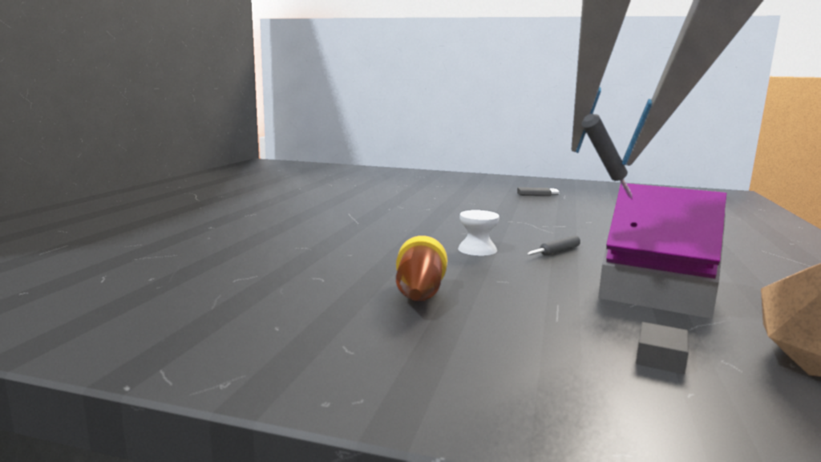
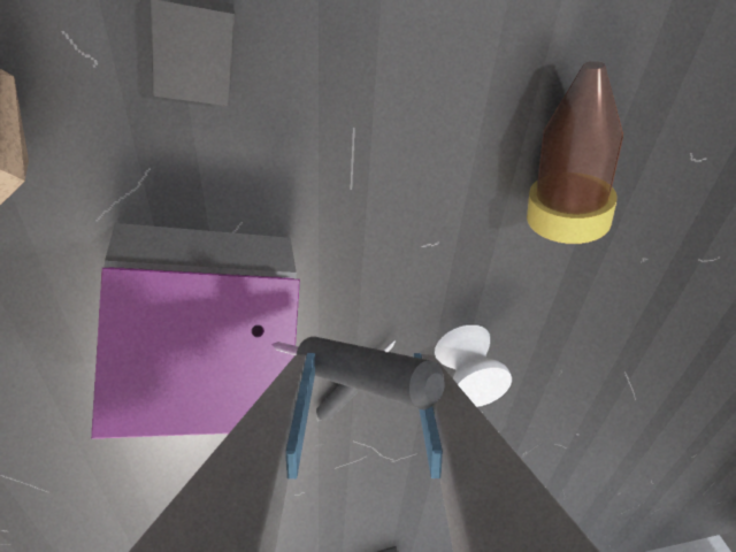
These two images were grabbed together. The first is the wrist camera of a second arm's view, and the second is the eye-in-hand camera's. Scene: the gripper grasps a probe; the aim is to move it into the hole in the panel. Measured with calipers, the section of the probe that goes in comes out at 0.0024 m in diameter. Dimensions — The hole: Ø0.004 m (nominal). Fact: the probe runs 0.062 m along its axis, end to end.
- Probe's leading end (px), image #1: (632, 199)
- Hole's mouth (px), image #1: (633, 224)
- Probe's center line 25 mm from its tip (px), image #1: (615, 168)
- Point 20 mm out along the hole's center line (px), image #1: (635, 201)
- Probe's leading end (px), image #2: (272, 344)
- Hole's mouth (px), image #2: (257, 331)
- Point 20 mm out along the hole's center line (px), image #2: (266, 340)
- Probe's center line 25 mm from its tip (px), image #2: (322, 357)
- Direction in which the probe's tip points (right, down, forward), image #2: [-0.63, -0.02, 0.78]
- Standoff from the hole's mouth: 19.9 mm
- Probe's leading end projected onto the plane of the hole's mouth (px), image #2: (263, 334)
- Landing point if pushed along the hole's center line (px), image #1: (631, 222)
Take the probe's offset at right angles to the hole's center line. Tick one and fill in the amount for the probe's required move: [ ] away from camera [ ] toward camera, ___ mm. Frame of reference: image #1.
Toward camera, 1.3 mm
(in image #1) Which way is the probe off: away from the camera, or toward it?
away
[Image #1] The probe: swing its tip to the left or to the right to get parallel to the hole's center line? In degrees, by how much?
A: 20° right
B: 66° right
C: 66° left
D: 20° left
D
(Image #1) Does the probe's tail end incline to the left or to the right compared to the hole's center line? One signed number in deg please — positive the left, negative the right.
20
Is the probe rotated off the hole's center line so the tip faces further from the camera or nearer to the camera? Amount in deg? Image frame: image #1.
Nearer, 1°
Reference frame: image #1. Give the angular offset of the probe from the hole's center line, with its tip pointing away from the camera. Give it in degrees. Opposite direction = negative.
-1
